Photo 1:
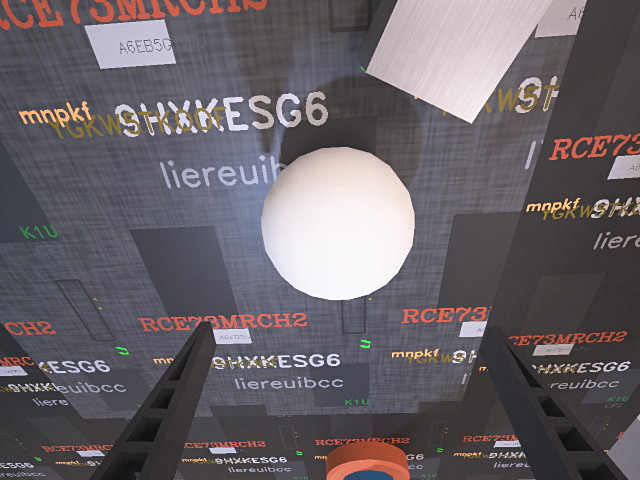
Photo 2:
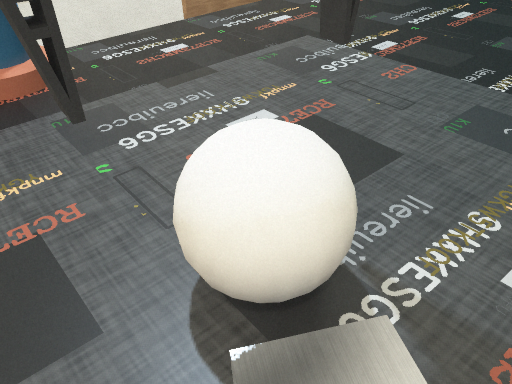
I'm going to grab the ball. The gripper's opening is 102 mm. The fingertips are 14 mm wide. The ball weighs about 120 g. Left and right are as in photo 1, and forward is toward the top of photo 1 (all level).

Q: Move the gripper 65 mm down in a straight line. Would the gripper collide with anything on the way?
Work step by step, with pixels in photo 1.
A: Path of the gripper's tip: (348, 336) to (341, 240)
Height above the table: 89 mm to 24 mm
Nothing is in the way.
Answer: No.
